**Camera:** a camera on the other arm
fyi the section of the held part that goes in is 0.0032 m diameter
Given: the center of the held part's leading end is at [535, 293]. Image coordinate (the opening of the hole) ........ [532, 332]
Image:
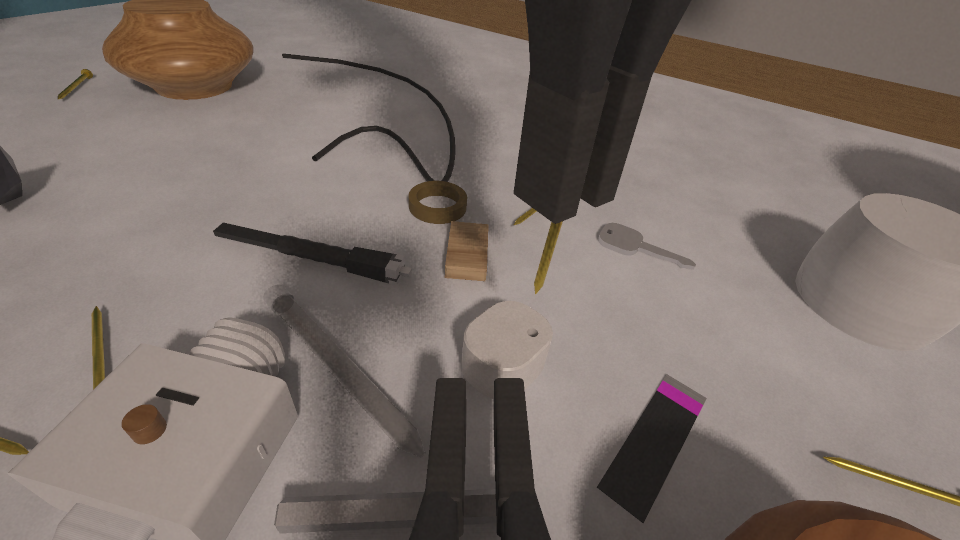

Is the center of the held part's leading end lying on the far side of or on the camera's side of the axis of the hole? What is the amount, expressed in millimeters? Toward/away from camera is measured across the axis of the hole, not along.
0 mm
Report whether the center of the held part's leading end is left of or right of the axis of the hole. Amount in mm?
left, 2 mm
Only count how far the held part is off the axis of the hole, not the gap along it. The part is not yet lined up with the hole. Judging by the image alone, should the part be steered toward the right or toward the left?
Toward the right
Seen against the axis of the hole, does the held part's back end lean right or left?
right
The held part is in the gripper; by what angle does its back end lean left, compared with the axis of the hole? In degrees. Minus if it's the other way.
-2.4
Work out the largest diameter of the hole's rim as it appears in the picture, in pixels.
11 px
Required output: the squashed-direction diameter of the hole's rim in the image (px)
8 px
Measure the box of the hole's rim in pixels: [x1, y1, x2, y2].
[527, 328, 538, 336]
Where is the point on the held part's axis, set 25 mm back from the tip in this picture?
[552, 236]
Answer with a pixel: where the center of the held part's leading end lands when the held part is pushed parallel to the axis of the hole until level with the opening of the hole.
[527, 331]
